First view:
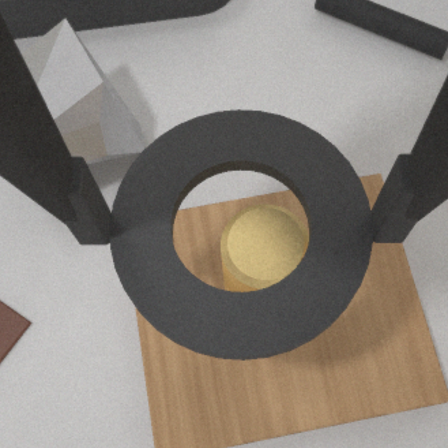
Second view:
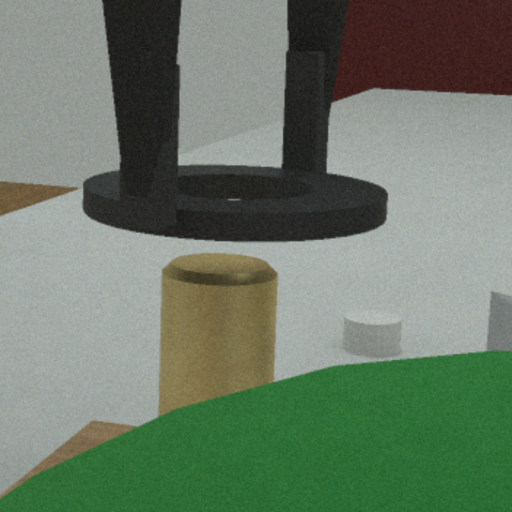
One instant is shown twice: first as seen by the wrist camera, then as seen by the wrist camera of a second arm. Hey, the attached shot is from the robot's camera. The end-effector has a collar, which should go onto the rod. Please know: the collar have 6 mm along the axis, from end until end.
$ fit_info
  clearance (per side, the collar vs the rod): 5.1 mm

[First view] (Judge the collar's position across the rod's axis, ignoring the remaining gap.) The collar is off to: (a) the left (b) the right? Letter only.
a
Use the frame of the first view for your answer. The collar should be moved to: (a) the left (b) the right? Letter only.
b
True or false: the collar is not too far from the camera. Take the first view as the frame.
True
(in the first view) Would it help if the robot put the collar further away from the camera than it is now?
Yes
